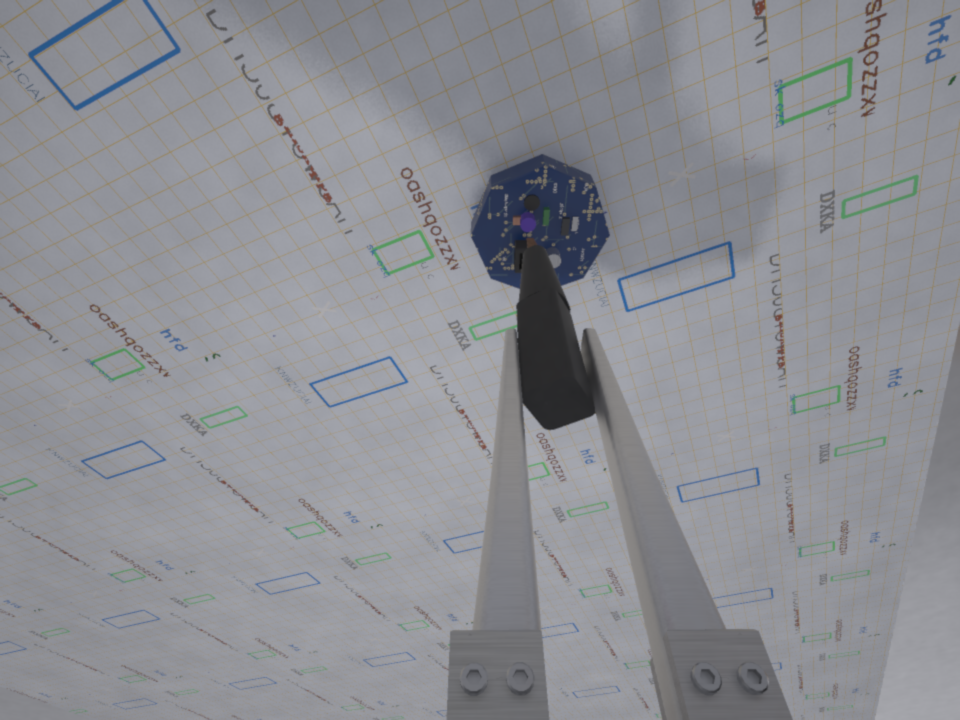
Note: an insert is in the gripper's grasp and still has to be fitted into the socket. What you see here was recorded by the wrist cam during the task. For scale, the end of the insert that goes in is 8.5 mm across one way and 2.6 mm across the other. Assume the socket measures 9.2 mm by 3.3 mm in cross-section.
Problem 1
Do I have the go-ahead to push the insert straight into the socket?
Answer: No. Tilt the insert's tail end 5° to the near side, pivoting on its tip. Turn it 30° clockwise, as seen from its tail end. Shift the insert 5.9 mm left and 21.5 mm to the far side. Then push it straight in.

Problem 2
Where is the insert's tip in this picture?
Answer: [533, 244]

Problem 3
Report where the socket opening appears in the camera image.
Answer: [522, 261]

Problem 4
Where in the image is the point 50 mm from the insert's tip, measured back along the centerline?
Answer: [545, 323]

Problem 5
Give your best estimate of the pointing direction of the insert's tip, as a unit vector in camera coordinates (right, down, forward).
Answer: [-0.01, -0.70, 0.71]

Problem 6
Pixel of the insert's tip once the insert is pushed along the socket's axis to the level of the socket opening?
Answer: [529, 217]
